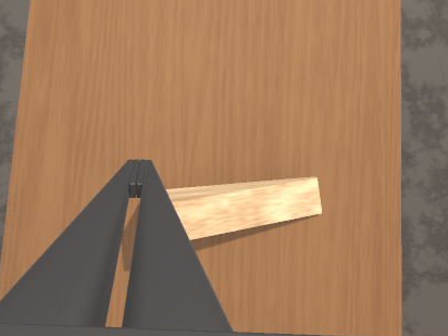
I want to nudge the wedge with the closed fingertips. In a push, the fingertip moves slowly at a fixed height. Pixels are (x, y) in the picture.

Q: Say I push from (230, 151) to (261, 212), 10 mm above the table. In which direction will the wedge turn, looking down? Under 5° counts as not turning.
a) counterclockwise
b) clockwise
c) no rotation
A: b
